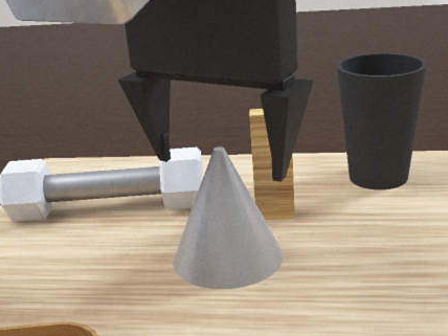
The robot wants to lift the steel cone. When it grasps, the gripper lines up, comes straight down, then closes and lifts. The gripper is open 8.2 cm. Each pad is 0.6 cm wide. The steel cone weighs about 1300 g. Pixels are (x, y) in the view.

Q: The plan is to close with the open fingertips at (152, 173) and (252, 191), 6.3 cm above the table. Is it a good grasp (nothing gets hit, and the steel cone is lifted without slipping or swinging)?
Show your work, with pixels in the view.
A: Way in: clear.
The fingers overlap it by 1.8 cm from their tips.
They meet a corner or a slope.
That's too steep for friction to hold.
Answer: No
